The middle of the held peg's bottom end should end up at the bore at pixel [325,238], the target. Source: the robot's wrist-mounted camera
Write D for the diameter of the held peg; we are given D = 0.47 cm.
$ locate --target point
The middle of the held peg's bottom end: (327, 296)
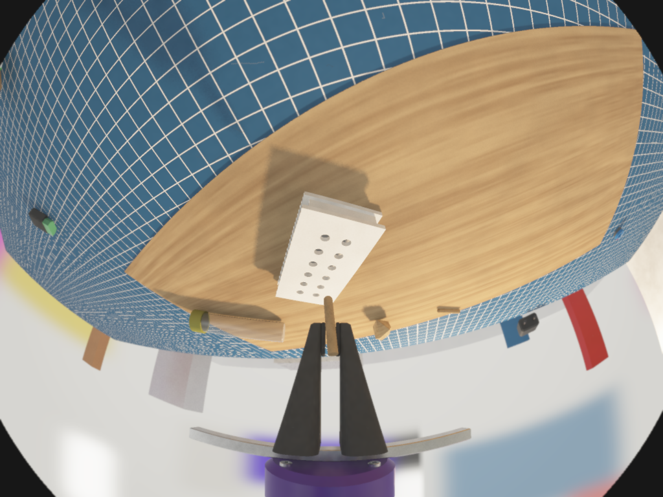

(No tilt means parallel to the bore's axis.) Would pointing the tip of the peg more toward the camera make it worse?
No
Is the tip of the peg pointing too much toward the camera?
No
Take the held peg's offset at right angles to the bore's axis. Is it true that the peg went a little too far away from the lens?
Yes
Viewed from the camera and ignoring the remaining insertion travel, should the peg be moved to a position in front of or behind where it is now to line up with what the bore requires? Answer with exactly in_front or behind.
in_front
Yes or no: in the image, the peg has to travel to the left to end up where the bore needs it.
Yes
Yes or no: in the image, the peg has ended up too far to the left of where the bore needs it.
No
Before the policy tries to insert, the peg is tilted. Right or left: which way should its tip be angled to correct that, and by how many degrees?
Right, 4 degrees
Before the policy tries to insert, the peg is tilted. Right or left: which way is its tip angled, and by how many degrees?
Left, 4 degrees
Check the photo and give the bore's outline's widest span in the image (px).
10 px
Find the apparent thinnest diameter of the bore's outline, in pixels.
7 px
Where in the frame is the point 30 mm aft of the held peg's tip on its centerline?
(332, 348)
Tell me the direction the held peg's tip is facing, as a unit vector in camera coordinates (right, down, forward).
[-0.07, -0.63, 0.77]
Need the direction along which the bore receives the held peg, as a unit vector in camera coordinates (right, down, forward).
[0.01, -0.74, 0.67]
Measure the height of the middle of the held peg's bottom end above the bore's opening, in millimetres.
24 mm
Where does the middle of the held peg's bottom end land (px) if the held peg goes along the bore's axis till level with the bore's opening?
(328, 260)
